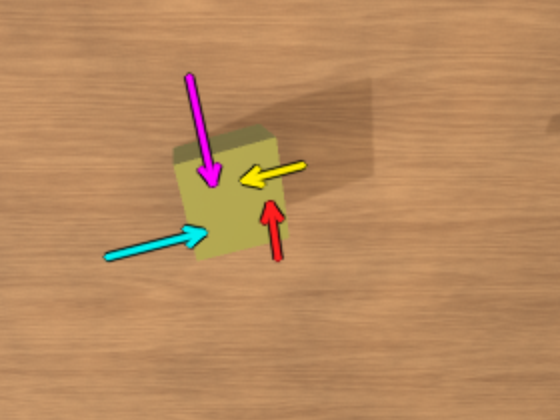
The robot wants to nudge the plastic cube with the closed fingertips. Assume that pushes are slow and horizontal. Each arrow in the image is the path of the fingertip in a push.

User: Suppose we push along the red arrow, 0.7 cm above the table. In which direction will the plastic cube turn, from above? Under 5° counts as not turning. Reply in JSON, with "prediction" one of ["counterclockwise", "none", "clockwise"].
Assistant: {"prediction": "counterclockwise"}
